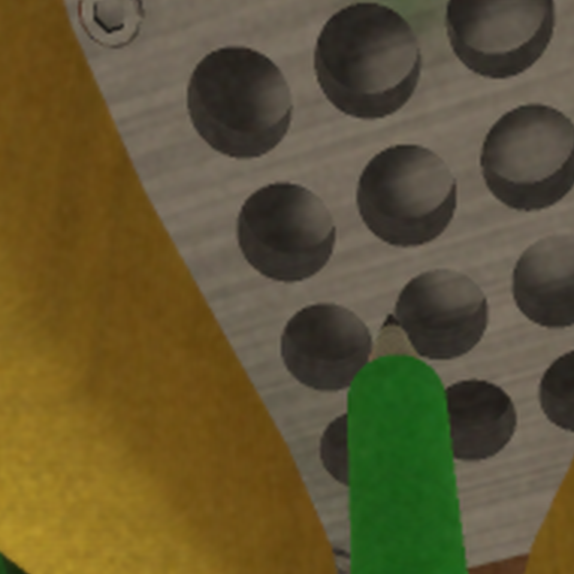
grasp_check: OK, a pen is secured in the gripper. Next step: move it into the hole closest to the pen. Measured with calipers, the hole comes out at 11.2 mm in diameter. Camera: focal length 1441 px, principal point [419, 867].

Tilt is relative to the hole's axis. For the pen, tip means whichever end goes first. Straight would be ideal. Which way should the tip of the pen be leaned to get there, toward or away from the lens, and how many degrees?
Toward the lens, 2°
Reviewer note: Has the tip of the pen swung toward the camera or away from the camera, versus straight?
The tip has swung 2° away from the camera.
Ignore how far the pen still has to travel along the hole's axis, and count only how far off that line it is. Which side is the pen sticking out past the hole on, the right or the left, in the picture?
left
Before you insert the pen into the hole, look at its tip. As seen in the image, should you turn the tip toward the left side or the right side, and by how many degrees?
The right side, 2 degrees
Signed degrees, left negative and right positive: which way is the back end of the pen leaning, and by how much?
+2°
